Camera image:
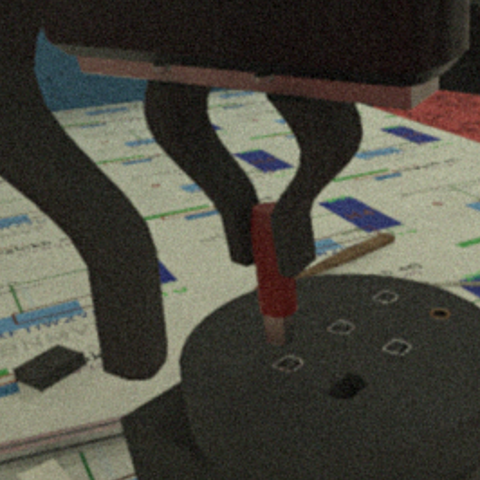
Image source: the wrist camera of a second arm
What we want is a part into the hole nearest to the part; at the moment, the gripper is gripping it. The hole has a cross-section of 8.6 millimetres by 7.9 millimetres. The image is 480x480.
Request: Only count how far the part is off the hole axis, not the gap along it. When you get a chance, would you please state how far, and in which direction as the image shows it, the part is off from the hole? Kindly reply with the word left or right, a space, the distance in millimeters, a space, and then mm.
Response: left 2.0 mm
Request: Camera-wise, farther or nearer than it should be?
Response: Nearer
